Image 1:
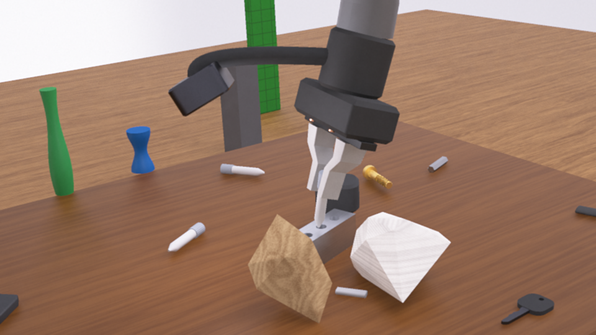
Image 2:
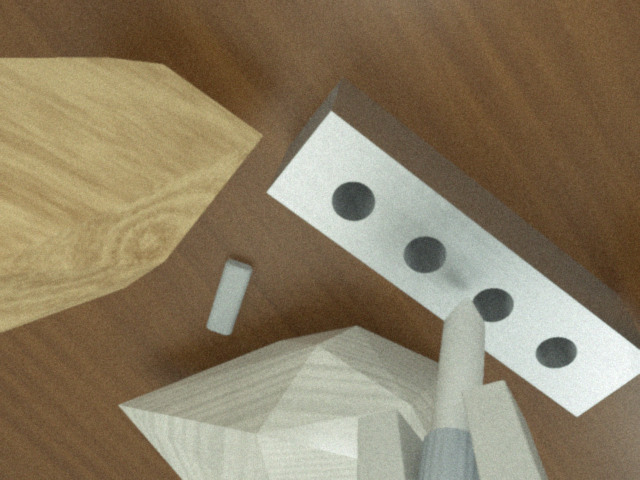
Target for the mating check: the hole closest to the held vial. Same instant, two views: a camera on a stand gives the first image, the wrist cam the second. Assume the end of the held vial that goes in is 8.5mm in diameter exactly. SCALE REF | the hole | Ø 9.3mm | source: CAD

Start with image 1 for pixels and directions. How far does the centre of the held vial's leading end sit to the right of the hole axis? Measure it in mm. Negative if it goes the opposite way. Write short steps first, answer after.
Tip at [318, 226], hole at [321, 226]
Gap along the axis ≈ 2.9 mm
Pushed straight in, it lands at [318, 229]
Its miss has a component of 2.9 px left
Scale that way ≈ 1.19 px/mm
Offset = 2.9 / 1.19 = 2.4 mm
Answer: -2.4

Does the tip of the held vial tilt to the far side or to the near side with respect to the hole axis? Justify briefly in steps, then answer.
If it were straight, the held vial would be seen about 65° from end-on
It's seen about 59° from end-on
Its tail end leans 65 - 59 = 6° to the near side, so its tip points to the far side
Answer: far side

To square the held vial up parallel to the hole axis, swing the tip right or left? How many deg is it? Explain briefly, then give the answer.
Tip at [318, 226]
20 mm back along its center line: [321, 206]
If it were straight, that would be at [317, 204]
The difference has a component of 3.6 px right
At about 1.21 px/mm, that's 3.6 / 1.21 = 3.0 mm
Its tail end leans asin(3.0 / 20) = 9° that way, so its tip points left
Answer: right, 9°

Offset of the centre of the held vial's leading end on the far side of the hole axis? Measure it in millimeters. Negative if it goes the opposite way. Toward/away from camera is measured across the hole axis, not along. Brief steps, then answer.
Image 1: tip at [318, 226], hole at [321, 226]
Image 2: tip at [466, 301], hole at [492, 305]
Let g be the gap along the axis, d the offset away from image 1's camera, and s the offset to the right in image 1
s ≈ -2.5 mm
In image 1 it looks 0.1 mm out along the axis: 0.91 g + 0.42 d = 0.1
In image 2 it looks -5.2 mm across the axis (right is positive): 0.95 d - 0.3 s = -5.2
Solving: g = 3.0 mm, d = -6.3 mm
Answer: -6.3
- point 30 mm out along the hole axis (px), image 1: [320, 193]
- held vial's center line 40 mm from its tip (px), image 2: [452, 459]
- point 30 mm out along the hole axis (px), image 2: [512, 399]
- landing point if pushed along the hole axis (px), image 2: [465, 294]

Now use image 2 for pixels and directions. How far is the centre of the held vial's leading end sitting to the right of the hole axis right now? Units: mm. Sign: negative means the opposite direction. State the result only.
-5.3
